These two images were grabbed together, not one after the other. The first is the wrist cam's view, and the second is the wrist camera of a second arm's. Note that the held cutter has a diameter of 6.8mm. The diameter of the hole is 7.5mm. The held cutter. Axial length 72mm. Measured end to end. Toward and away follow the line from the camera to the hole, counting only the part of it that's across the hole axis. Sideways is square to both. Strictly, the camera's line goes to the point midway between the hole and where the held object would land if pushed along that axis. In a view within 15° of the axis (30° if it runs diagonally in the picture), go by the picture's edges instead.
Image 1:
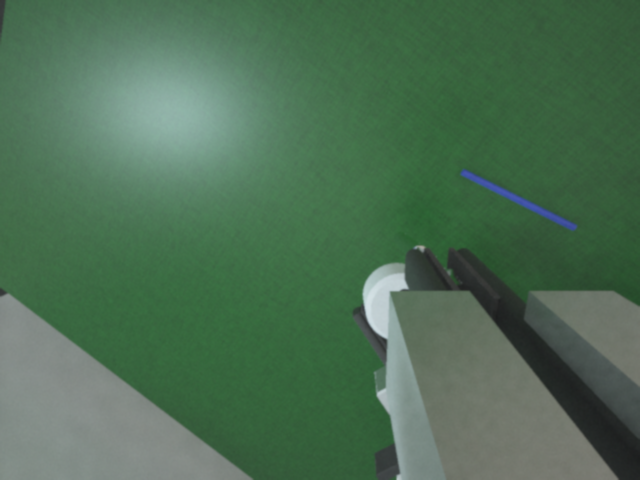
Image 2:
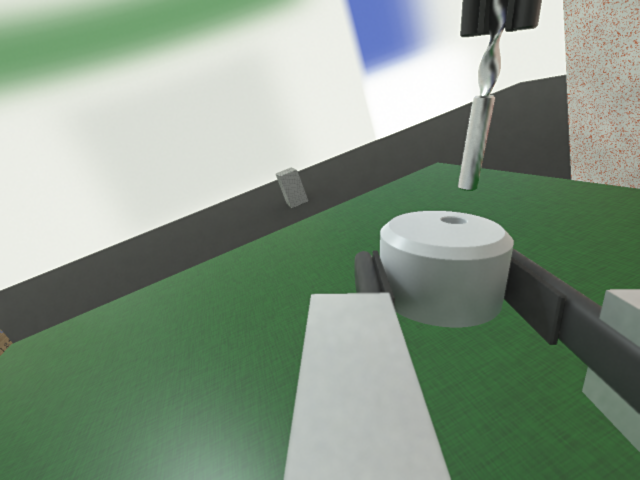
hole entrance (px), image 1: (404, 296)
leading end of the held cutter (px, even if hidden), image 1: (400, 238)
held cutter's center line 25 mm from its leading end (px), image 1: (414, 250)
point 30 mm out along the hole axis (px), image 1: (418, 321)
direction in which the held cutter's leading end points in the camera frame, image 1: [0.00, -0.19, 0.98]
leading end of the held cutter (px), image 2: (467, 189)
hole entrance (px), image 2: (453, 219)
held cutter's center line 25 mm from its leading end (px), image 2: (480, 118)
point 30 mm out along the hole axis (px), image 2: (465, 117)
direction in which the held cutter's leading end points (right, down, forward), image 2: [-0.01, 0.92, 0.40]
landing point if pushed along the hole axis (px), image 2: (466, 197)
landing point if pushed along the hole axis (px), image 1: (399, 237)
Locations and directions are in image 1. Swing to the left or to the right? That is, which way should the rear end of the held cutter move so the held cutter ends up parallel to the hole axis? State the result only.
left
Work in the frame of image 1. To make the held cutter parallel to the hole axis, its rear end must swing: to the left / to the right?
left
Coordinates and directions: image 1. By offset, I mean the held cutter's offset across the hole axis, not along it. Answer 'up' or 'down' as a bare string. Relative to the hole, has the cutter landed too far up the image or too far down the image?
up
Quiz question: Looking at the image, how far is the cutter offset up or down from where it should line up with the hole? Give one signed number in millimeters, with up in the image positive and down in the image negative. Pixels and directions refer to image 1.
+29.7 mm
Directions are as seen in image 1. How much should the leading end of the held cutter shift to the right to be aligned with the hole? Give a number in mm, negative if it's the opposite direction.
4.0
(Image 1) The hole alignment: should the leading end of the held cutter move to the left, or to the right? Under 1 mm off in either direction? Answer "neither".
right
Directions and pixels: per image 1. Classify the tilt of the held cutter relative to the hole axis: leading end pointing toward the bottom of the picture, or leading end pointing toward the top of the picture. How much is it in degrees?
0°
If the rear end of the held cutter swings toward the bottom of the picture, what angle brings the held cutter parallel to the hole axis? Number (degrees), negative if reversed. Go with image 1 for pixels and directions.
0
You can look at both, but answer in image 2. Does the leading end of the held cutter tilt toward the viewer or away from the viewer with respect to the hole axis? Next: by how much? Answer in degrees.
1° away
